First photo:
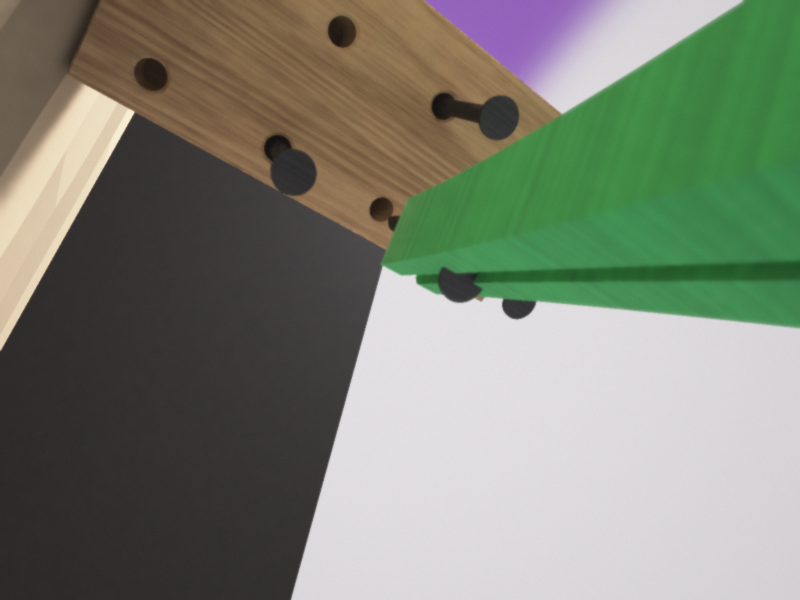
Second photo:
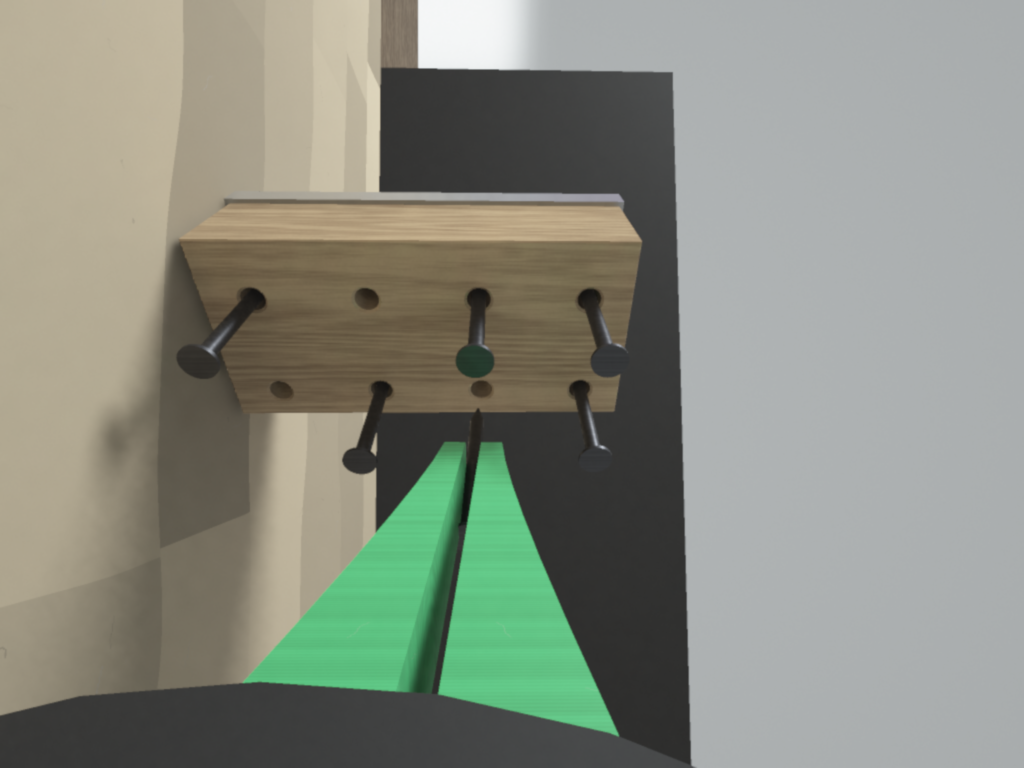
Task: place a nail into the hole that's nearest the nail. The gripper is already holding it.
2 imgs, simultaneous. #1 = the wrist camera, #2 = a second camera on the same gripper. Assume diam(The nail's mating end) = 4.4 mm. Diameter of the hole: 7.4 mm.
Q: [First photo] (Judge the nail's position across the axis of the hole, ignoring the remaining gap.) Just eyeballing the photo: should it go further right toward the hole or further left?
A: It should go further right.

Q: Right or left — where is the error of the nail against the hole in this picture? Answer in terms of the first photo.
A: Left

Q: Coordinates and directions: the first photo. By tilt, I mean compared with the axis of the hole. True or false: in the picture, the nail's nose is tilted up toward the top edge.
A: False

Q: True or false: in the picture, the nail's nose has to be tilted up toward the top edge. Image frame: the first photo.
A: True

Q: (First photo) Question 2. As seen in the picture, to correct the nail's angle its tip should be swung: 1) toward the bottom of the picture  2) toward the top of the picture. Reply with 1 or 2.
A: 2
